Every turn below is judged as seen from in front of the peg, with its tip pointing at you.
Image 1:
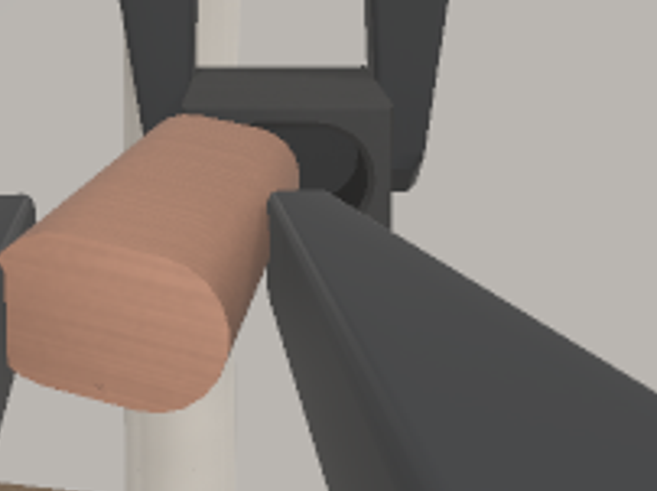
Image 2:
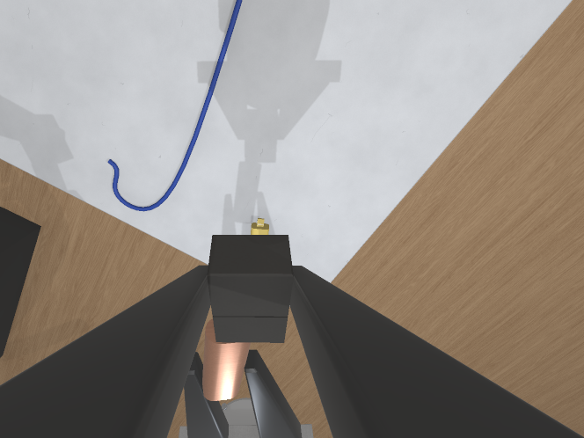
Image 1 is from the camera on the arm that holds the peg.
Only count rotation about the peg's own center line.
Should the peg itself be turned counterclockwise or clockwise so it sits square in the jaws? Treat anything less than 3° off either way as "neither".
Clockwise
